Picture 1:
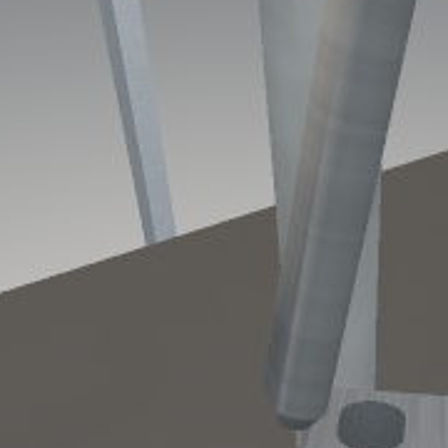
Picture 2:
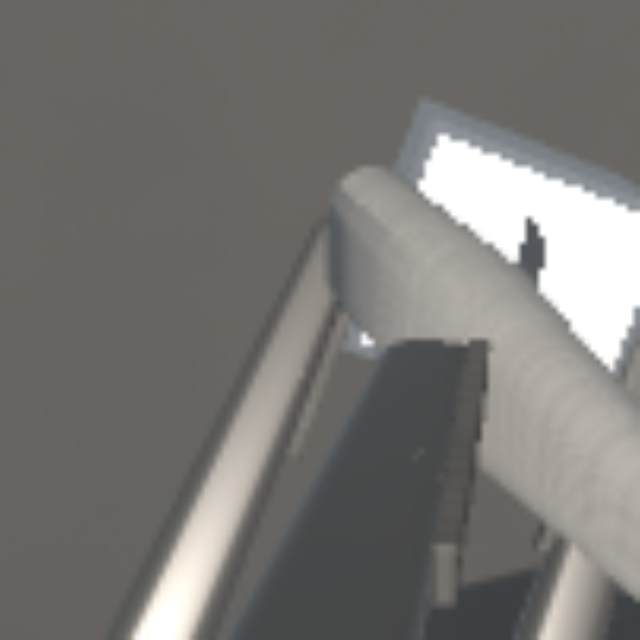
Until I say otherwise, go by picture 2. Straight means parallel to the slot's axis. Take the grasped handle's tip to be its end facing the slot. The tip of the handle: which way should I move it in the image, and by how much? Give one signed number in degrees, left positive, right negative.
-9°
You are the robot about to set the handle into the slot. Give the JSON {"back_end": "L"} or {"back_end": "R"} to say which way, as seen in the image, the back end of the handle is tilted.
{"back_end": "R"}
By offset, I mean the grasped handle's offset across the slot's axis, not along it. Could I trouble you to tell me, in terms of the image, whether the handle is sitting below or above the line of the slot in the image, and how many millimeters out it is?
Above, 4.9 mm
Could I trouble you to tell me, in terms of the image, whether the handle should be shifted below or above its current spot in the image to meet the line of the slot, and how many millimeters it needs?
Below, 4.9 mm
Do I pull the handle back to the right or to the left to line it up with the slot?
right
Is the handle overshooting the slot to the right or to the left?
left
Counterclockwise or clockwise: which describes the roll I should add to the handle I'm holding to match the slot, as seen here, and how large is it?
Clockwise, 18°.
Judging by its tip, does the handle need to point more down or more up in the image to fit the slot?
down
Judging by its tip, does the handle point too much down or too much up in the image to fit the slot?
up
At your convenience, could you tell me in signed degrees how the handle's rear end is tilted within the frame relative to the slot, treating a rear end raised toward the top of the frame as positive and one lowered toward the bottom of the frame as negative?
-3°
